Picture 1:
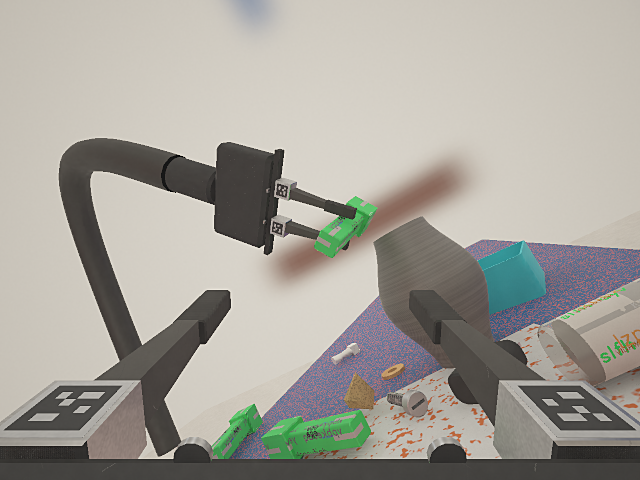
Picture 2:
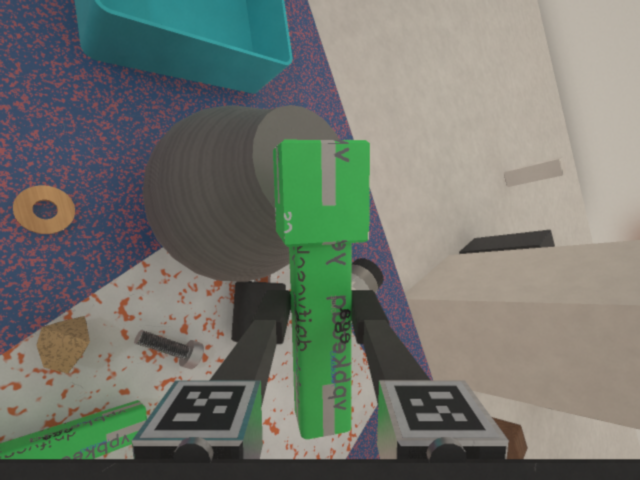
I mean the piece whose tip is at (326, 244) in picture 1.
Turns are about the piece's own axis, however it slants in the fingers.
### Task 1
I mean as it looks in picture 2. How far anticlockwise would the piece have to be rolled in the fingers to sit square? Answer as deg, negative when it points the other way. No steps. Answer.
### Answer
-13
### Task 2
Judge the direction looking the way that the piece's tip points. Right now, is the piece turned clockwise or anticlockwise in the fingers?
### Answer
anticlockwise
